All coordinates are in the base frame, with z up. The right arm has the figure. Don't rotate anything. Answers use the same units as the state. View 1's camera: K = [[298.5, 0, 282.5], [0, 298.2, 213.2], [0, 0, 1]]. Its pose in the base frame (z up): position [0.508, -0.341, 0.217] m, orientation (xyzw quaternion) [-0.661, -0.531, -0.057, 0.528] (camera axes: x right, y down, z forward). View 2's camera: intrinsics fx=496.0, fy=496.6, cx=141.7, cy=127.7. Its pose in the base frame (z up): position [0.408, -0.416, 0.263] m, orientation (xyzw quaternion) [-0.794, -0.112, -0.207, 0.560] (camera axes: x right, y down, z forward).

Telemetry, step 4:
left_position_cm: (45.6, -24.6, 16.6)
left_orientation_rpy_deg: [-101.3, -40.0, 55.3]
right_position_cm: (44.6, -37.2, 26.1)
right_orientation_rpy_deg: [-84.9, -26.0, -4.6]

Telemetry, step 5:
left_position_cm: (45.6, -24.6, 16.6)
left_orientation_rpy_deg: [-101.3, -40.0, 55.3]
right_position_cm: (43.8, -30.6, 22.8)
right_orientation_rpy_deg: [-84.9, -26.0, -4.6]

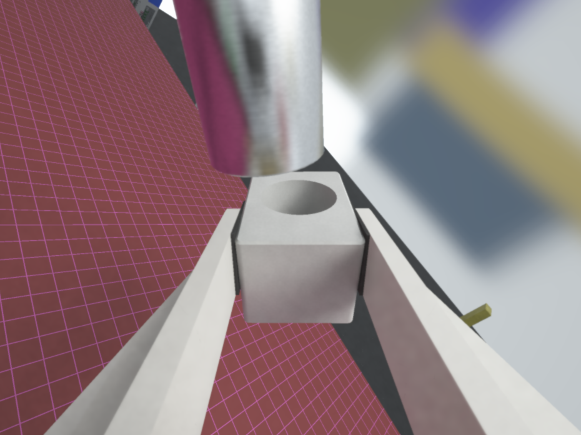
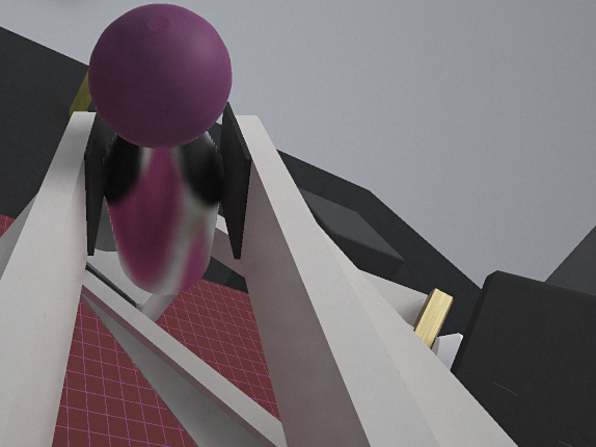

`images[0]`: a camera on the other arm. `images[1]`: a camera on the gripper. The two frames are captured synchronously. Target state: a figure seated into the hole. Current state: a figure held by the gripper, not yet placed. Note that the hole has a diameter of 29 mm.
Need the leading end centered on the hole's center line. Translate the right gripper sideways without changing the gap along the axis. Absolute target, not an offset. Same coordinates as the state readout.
(41.7, -28.2, 23.2)
